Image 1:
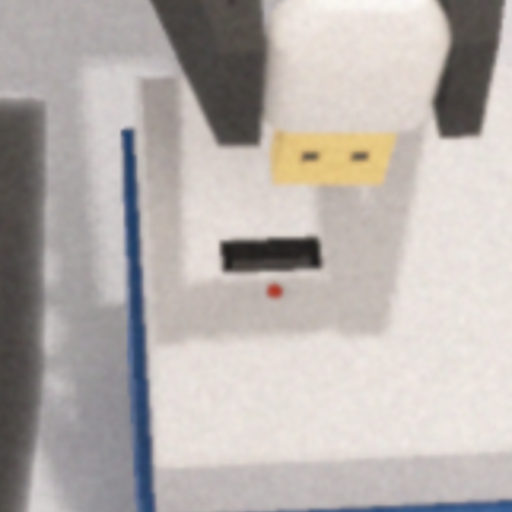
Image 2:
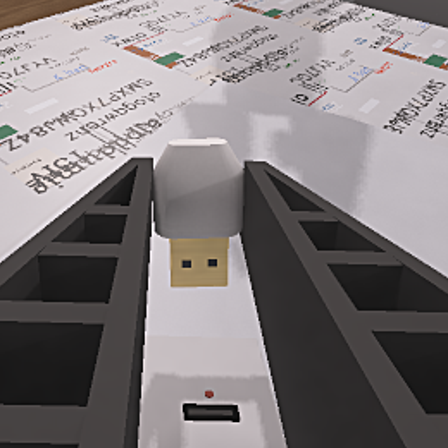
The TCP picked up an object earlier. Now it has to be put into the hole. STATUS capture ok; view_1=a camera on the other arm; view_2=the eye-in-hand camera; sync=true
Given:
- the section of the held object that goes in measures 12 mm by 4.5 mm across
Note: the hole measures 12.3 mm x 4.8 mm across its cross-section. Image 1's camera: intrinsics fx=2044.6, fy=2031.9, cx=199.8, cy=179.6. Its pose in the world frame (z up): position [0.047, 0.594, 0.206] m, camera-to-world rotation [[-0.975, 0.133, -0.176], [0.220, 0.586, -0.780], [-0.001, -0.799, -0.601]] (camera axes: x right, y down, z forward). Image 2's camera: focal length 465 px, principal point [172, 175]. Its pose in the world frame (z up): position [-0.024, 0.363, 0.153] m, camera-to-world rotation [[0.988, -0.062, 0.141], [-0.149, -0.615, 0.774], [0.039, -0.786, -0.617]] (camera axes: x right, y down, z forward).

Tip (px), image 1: [325, 169]
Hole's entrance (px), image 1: [270, 254]
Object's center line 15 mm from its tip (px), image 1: [345, 87]
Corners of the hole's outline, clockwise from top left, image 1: [218, 239], [319, 235], [323, 269], [221, 274]
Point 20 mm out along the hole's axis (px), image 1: [280, 166]
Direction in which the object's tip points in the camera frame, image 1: [-0.09, 0.55, 0.83]
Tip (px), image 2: [198, 281]
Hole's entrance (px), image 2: [211, 412]
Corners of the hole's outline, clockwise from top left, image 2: [182, 403], [237, 404], [241, 422], [183, 420]
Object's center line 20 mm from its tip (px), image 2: [198, 194]
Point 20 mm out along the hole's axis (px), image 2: [217, 334]
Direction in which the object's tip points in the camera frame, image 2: [0.03, 0.95, 0.32]
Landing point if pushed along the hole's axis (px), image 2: [192, 391]
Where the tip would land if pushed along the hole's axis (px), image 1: [307, 296]
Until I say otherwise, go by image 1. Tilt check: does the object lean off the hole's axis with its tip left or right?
Left
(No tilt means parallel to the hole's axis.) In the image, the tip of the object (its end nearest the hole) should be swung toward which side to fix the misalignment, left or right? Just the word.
right
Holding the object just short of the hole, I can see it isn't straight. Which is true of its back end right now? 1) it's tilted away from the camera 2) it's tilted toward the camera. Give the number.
1
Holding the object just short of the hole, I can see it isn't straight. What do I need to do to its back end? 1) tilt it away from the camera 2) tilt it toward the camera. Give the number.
2
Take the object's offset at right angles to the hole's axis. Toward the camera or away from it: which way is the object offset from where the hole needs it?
Toward
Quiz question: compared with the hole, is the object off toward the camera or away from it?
Toward it
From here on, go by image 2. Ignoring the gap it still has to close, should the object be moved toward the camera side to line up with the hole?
Yes
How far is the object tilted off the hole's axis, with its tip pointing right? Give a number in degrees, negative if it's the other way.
3.5
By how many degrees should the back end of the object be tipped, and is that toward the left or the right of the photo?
3.5°, toward the right.
